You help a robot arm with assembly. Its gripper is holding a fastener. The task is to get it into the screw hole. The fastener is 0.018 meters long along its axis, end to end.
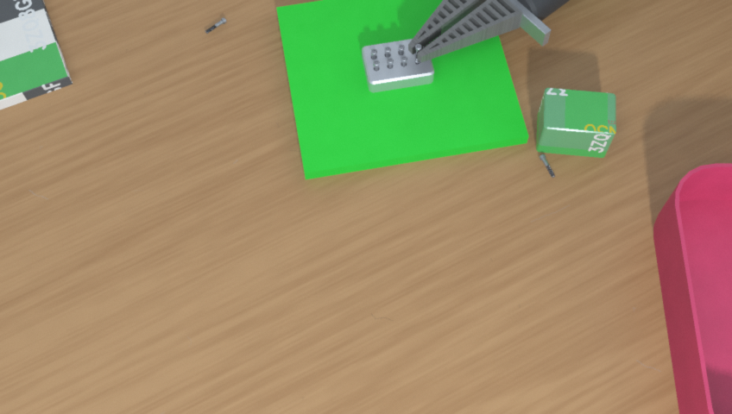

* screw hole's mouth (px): [417, 61]
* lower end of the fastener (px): [417, 61]
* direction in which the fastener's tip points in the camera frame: [0.01, 0.44, 0.90]
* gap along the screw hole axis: 0 mm
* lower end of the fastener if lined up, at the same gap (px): [417, 61]
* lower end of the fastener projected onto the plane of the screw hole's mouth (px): [417, 61]
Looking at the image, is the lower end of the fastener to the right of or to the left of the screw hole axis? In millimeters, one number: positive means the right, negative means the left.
0
